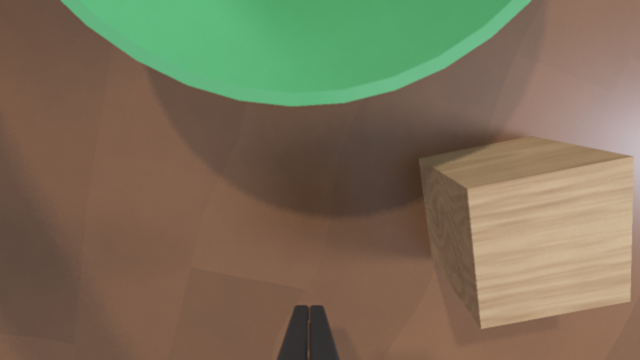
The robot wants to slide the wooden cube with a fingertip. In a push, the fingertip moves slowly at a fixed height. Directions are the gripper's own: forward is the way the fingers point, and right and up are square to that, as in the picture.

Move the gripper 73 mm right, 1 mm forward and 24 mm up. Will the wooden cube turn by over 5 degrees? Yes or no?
Yes

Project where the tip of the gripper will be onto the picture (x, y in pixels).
(512, 256)

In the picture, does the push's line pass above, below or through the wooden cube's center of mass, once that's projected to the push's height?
Below it

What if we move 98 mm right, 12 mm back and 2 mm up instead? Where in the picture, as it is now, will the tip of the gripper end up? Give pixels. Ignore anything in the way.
(590, 331)
